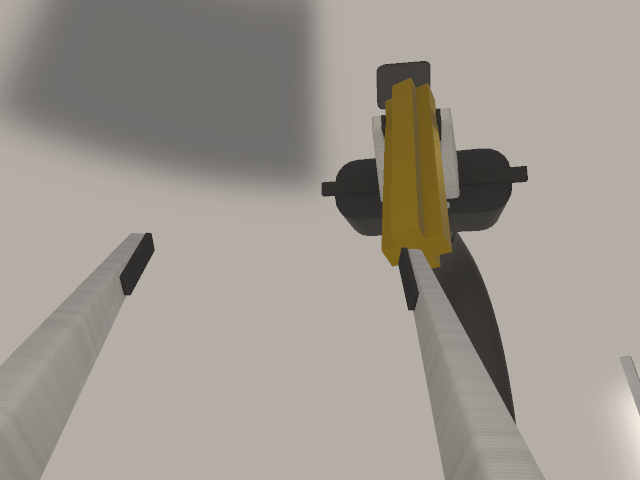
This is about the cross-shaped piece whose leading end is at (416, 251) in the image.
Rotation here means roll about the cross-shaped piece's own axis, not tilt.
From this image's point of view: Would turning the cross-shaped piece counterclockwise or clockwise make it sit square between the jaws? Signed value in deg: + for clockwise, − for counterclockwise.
17
